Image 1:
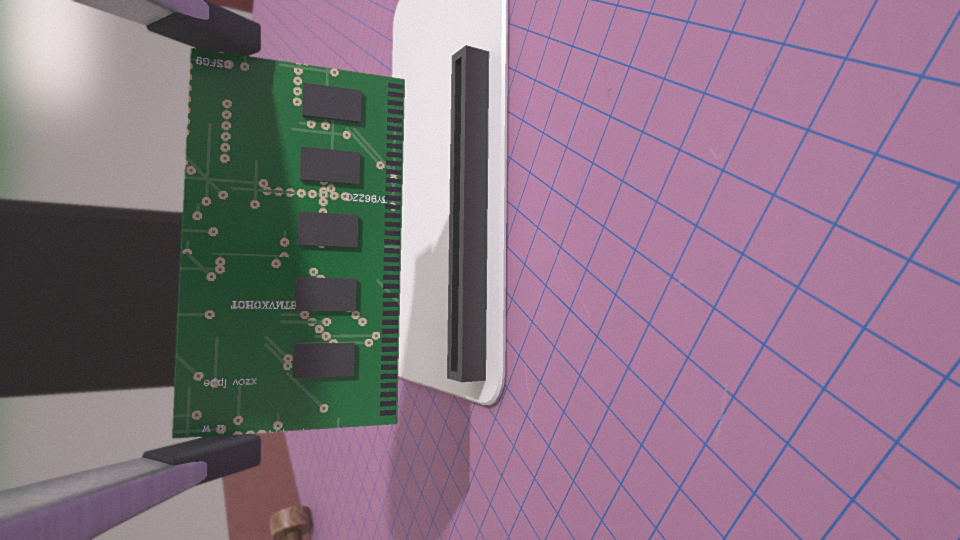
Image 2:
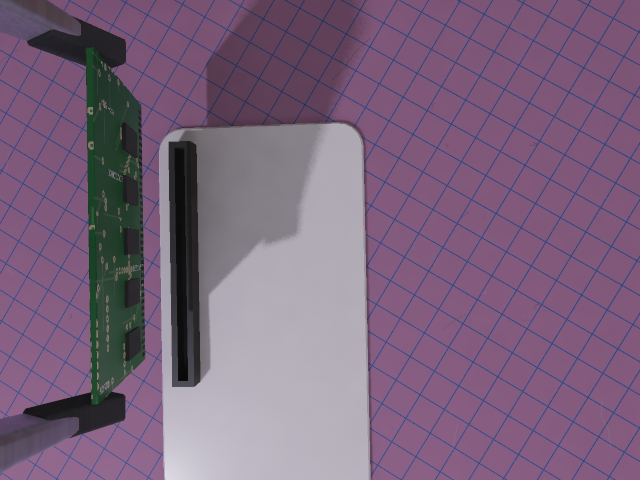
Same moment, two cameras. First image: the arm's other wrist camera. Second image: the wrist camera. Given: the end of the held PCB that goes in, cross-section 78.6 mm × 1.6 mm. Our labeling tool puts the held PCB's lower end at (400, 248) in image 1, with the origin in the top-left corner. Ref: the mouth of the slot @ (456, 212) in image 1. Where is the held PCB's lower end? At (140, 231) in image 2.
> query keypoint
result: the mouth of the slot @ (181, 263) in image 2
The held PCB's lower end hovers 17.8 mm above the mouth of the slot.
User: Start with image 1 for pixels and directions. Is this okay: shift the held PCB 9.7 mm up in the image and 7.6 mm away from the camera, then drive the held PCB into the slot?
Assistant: No. Tilt the held PCB's rear end 10.9 degrees towards the camera, pivoting on its leading end. Then make that move, and guide it straight in.
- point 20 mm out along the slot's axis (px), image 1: (382, 205)
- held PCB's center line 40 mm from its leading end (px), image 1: (207, 240)
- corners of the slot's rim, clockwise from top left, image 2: (174, 147), (184, 147), (188, 380), (178, 380)
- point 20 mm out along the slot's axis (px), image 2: (158, 265)
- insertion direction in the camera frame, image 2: [0.08, 0.01, 1.00]
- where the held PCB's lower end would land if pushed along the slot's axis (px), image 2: (162, 233)
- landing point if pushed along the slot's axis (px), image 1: (468, 252)
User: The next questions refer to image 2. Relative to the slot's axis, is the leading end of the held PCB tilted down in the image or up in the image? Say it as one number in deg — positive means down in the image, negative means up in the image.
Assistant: 0.0
